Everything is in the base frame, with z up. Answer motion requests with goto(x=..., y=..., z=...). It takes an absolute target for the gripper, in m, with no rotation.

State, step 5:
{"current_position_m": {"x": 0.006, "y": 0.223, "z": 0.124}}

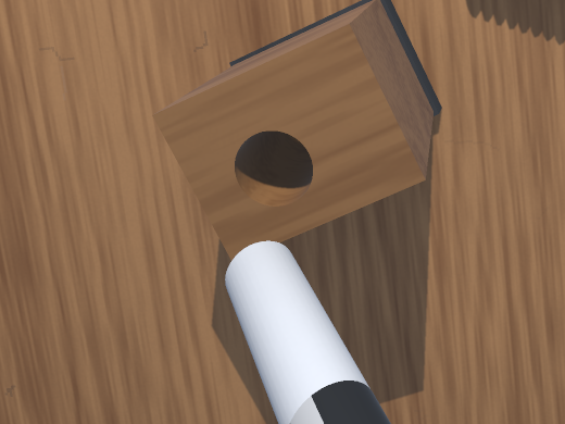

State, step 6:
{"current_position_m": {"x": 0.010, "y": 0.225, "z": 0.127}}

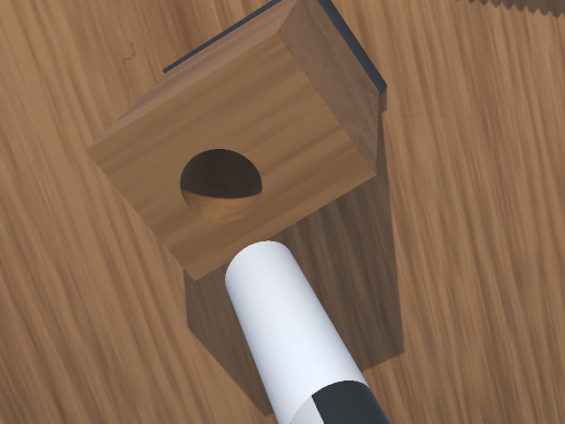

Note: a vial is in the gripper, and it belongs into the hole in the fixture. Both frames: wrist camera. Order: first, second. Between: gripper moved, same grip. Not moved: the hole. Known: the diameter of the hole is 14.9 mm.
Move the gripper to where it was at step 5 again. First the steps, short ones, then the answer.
Now at {"x": 0.010, "y": 0.225, "z": 0.127}
Move by {"x": -0.004, "y": -0.002, "z": -0.003}
x: 0.010 - 0.004 = 0.006
y: 0.225 - 0.002 = 0.223
z: 0.127 - 0.003 = 0.124
So: goto(x=0.006, y=0.223, z=0.124)
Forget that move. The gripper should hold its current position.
goto(x=0.010, y=0.225, z=0.127)
